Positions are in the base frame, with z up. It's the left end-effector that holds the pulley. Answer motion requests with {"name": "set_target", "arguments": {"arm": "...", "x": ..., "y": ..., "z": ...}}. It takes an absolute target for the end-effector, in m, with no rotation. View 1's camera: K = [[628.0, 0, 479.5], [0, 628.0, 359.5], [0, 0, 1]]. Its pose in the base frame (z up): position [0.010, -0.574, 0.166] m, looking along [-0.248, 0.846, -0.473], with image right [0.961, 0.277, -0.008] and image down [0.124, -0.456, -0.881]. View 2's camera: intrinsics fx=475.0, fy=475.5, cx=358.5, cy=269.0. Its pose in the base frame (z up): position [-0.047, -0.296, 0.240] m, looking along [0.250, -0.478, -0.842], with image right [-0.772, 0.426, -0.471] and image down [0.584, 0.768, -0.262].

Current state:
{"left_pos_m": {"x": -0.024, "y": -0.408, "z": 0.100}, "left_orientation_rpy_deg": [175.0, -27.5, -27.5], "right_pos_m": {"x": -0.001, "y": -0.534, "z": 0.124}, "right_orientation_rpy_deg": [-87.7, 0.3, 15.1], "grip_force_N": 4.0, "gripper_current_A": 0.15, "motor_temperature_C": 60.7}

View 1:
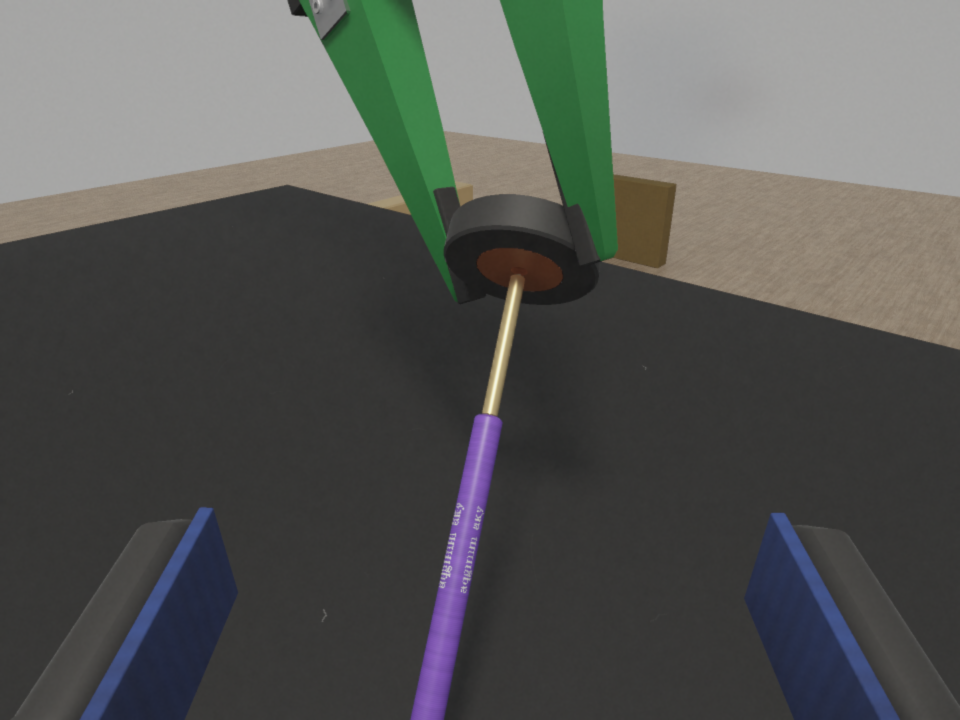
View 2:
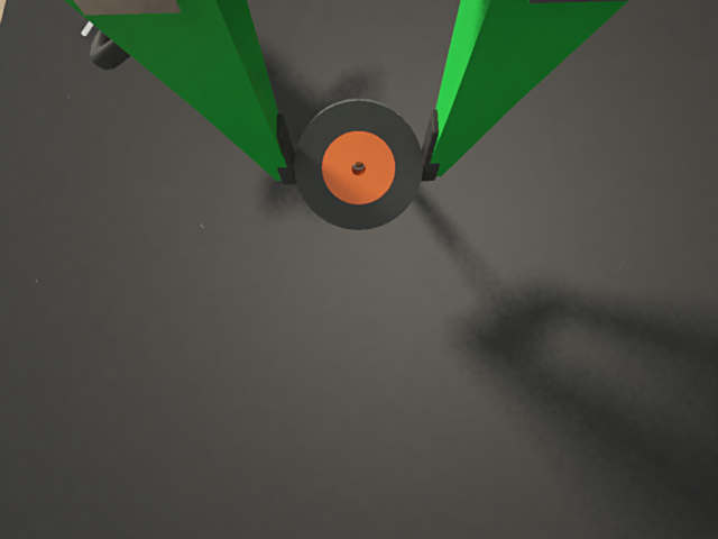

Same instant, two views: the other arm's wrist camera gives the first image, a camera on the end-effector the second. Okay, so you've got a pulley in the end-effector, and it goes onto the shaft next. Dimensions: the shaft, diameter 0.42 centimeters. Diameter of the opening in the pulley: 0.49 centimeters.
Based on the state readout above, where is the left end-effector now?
{"x": -0.024, "y": -0.408, "z": 0.100}
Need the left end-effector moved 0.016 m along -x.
{"name": "set_target", "arguments": {"arm": "left", "x": -0.040, "y": -0.408, "z": 0.100}}
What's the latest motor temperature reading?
60.7 C
